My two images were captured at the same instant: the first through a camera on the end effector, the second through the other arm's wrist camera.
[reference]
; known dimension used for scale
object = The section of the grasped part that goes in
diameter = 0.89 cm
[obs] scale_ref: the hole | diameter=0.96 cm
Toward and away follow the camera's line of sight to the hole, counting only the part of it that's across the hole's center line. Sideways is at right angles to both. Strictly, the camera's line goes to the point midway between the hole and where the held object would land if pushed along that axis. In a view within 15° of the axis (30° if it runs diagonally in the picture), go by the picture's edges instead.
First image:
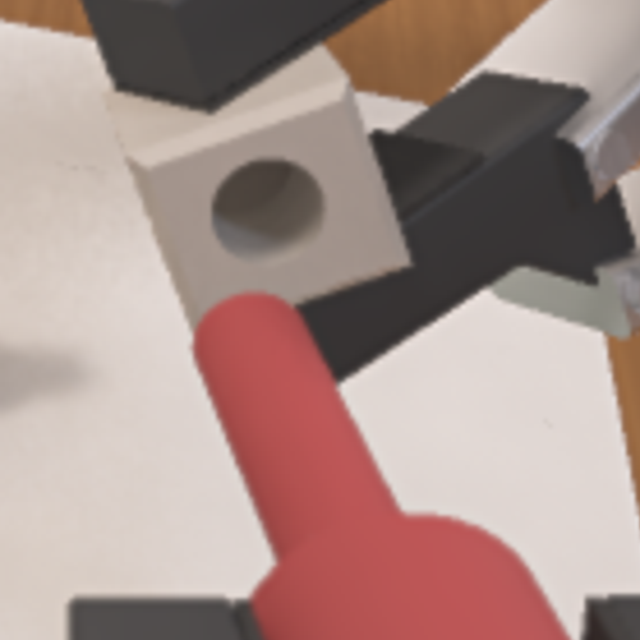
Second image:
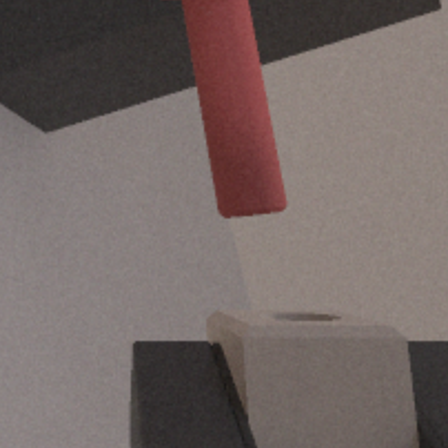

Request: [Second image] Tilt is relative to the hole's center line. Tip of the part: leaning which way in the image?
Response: Right

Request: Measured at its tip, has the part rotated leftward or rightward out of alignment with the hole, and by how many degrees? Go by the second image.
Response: Rightward, 6.3°

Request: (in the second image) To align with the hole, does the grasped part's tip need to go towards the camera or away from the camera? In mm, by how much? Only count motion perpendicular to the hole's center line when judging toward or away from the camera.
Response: 4.6 mm towards

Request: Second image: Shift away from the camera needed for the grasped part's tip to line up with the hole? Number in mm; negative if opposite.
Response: -4.6

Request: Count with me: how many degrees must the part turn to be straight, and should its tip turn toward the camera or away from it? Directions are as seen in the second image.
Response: 2.4 degrees, toward the camera.

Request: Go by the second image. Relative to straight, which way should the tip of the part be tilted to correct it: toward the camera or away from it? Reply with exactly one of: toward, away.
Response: toward

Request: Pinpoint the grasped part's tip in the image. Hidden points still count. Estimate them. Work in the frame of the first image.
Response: (246, 337)

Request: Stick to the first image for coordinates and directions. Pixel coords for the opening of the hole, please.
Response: (268, 211)

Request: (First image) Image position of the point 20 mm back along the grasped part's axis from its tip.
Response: (326, 510)

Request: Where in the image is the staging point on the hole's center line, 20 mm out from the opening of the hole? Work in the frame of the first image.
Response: (333, 327)

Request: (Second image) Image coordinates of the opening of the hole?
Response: (300, 316)

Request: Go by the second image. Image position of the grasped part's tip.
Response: (253, 214)

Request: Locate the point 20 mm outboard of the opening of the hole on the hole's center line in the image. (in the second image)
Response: (286, 147)

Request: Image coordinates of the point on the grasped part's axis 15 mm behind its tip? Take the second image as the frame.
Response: (232, 99)

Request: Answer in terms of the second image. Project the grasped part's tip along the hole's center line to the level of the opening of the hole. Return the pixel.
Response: (260, 312)

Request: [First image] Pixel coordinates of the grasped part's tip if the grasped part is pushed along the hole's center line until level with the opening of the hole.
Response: (214, 268)
